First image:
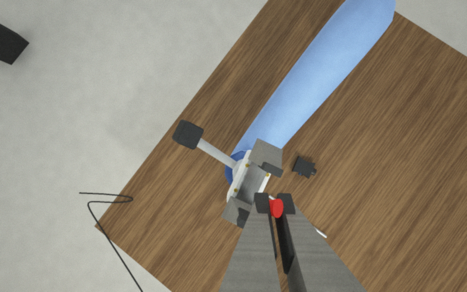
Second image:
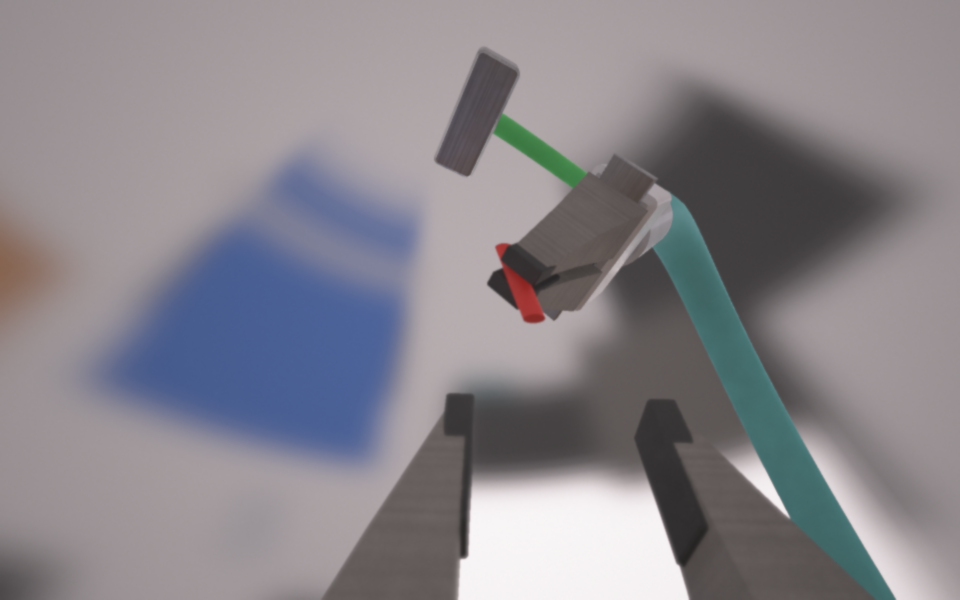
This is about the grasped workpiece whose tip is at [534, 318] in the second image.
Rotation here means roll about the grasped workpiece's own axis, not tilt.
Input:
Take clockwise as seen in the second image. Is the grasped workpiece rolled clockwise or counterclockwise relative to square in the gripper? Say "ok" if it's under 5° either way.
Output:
Counterclockwise

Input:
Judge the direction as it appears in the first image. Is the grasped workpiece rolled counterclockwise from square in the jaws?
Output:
No
